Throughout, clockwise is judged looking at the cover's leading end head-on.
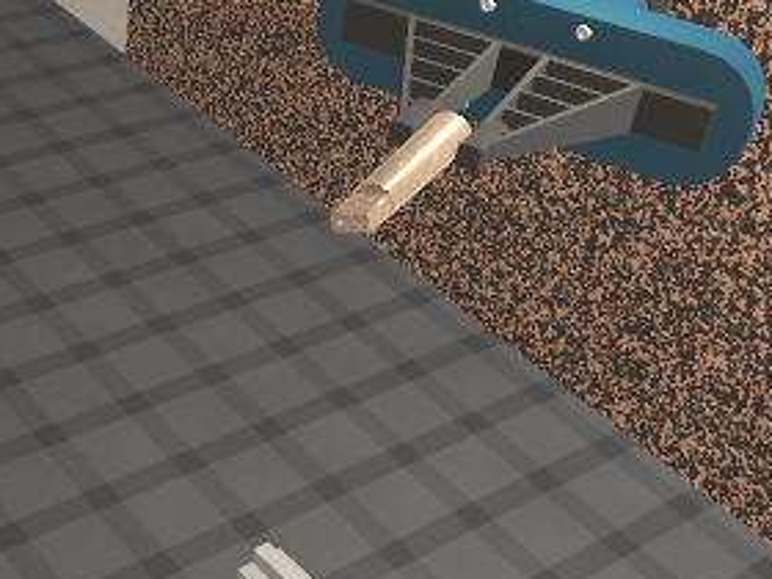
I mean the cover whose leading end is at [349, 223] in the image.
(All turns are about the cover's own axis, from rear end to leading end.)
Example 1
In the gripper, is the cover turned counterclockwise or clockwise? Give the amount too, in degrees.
Counterclockwise, 19°
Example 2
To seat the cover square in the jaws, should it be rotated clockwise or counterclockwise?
Clockwise
